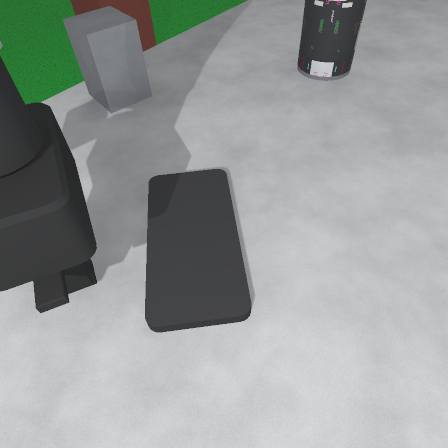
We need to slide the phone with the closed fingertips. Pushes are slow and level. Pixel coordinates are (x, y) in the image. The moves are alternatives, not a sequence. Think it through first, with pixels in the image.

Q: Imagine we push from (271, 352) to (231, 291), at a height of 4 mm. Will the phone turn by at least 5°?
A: Center of mass: (192, 237)
Looking along the push, its line passes 1 mm right of the center of mass.
That leaves almost no lever to turn it.
Answer: No

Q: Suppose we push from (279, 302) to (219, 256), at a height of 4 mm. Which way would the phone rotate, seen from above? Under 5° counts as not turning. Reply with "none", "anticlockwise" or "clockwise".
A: Center of mass: (192, 237)
Looking along the push, its line passes 1 mm right of the center of mass.
The fingertip meets that side 51° from head-on, so it slides along it, and the force ends up left of the center of mass.
That turns it clockwise.
Answer: clockwise

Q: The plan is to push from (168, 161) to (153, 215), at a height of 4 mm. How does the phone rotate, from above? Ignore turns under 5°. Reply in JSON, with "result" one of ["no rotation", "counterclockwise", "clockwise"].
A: Center of mass: (192, 237)
Looking along the push, its line passes 36 mm right of the center of mass.
Pushing on the right turns it counterclockwise.
Answer: {"result": "counterclockwise"}

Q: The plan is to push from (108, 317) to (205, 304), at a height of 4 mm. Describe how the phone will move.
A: Center of mass: (192, 237)
Looking along the push, its line passes 58 mm right of the center of mass.
Pushing on the right turns it counterclockwise.
Answer: It slides, and turns counterclockwise by about 30° (seen from above).

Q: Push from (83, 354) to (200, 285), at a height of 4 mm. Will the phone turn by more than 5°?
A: Center of mass: (192, 237)
Looking along the push, its line passes 40 mm right of the center of mass.
Pushing on the right turns it counterclockwise.
Answer: Yes.
